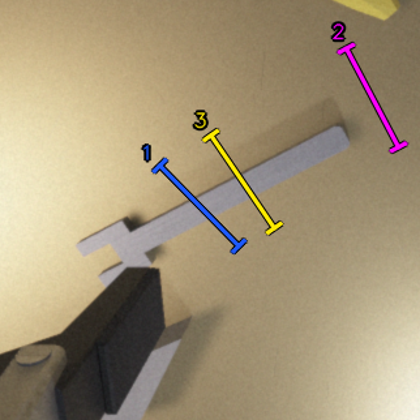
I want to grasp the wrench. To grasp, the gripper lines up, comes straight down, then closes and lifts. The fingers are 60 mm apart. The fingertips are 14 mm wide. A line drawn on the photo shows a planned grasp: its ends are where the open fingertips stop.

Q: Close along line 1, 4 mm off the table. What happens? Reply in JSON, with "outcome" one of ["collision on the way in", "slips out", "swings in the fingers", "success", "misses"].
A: {"outcome": "success"}
